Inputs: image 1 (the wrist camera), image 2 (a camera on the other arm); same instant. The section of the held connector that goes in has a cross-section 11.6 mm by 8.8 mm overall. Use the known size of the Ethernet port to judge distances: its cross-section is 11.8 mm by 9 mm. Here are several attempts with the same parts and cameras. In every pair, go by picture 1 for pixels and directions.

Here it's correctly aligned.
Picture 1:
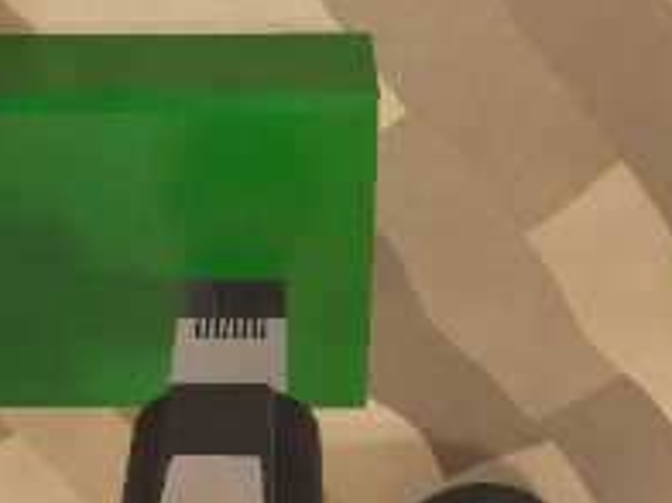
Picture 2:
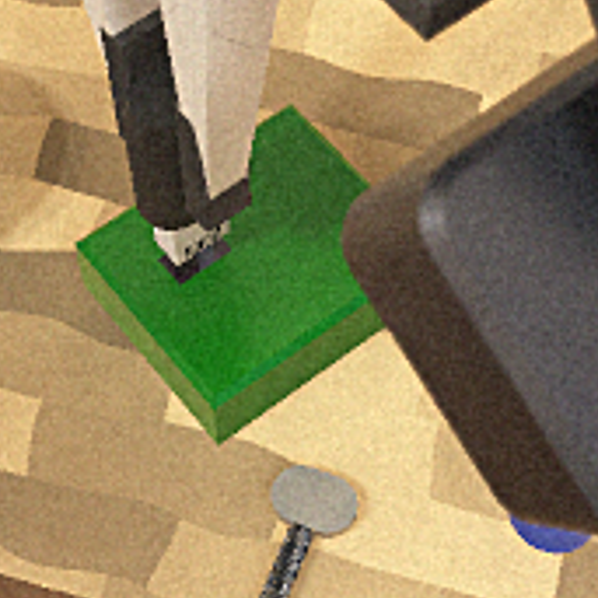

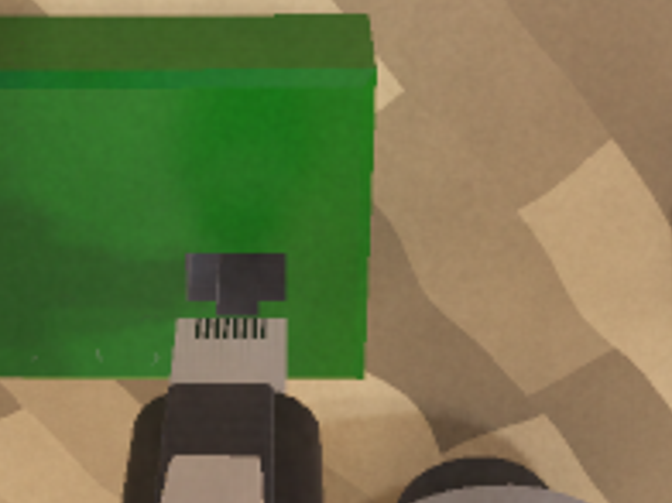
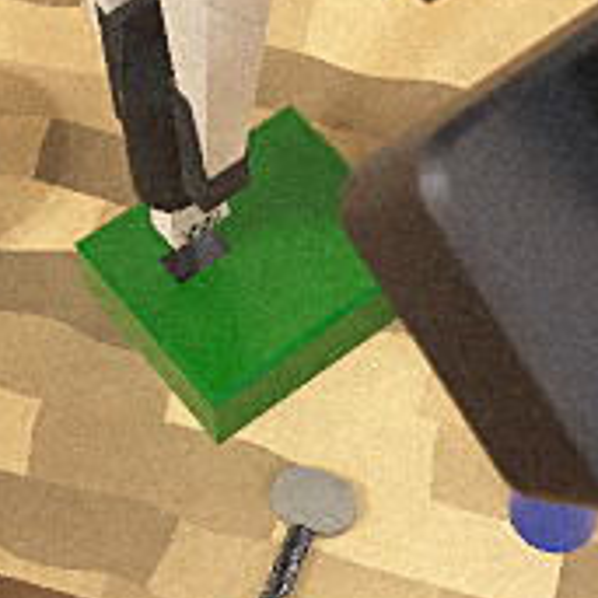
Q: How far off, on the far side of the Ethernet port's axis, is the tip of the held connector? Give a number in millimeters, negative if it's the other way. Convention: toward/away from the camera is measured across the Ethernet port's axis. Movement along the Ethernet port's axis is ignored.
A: 0
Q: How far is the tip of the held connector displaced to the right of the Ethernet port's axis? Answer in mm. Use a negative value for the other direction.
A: 0
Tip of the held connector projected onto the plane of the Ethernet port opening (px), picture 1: (236, 277)
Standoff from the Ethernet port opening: 12 mm
